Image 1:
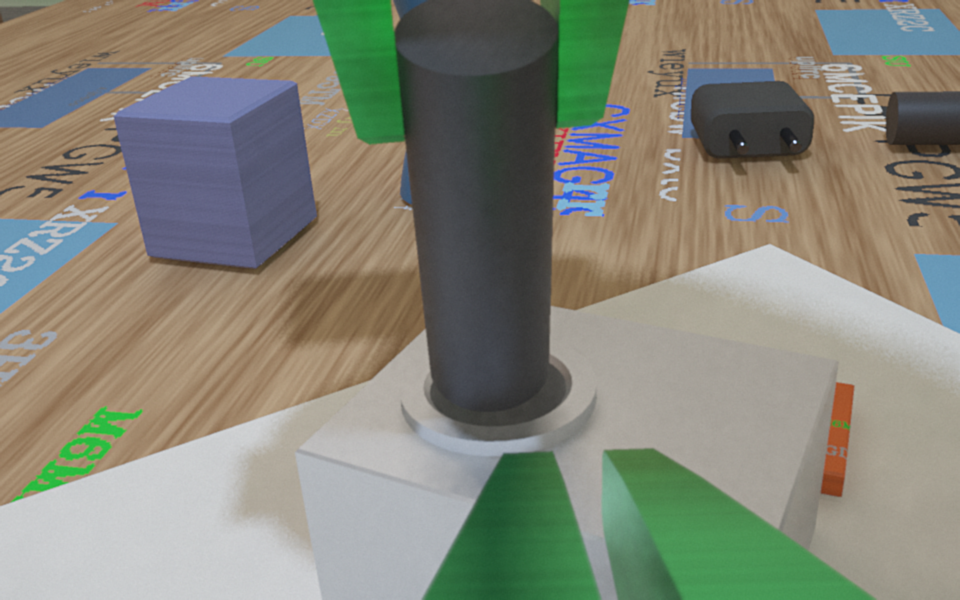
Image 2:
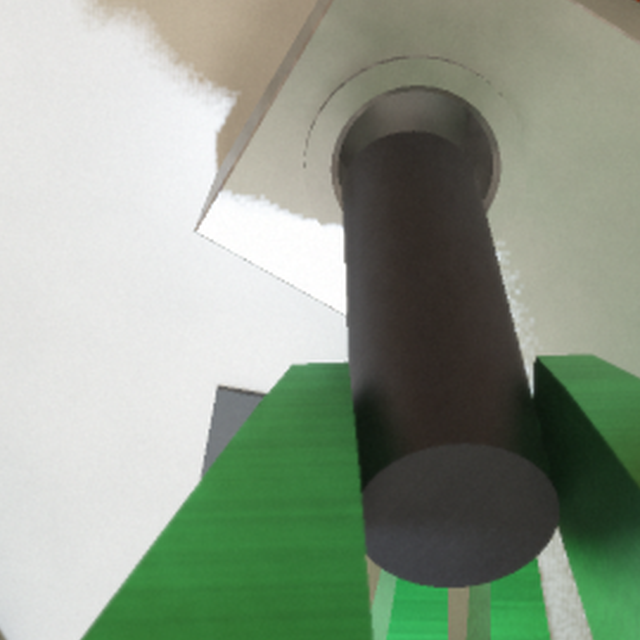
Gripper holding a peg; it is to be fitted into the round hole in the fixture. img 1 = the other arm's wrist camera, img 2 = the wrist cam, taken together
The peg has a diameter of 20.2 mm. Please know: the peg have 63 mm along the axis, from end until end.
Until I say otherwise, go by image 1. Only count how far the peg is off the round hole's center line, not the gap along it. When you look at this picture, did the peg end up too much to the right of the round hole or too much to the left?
left
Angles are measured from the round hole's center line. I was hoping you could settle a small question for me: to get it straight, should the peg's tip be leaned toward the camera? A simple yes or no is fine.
Yes
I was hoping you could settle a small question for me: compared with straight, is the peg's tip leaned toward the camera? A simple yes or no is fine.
No
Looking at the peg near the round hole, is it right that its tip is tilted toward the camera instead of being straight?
No
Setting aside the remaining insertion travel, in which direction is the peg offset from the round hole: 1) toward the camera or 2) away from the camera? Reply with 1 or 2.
1
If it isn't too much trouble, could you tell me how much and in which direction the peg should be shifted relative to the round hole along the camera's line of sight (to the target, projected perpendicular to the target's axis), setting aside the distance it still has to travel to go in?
2.2 mm away from the camera
